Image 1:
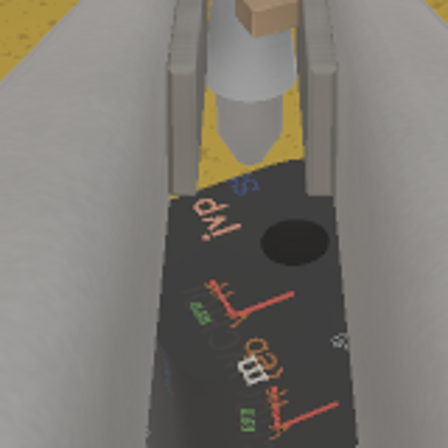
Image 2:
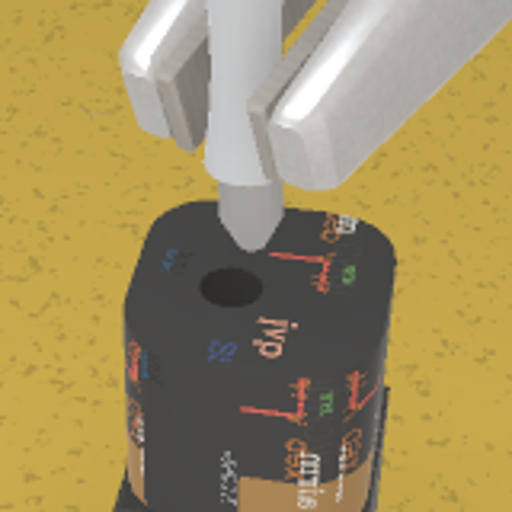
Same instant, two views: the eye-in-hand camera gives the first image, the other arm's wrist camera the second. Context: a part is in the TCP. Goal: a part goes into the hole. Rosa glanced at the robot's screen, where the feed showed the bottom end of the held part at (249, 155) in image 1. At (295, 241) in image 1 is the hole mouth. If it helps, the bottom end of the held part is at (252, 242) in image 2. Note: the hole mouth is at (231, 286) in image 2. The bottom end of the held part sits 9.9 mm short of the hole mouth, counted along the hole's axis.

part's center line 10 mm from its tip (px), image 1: (249, 77)
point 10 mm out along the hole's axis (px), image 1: (290, 167)
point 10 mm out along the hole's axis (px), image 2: (232, 216)
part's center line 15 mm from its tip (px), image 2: (248, 124)
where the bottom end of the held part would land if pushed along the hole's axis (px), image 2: (249, 311)
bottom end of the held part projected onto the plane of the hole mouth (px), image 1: (255, 228)
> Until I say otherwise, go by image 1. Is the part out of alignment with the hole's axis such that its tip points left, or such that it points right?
left
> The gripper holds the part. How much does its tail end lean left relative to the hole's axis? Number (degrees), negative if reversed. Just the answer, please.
-4
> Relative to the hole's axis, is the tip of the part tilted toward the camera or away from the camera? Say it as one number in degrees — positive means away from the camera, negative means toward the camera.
0
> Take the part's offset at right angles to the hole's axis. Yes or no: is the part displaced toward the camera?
No
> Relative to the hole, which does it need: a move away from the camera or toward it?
toward
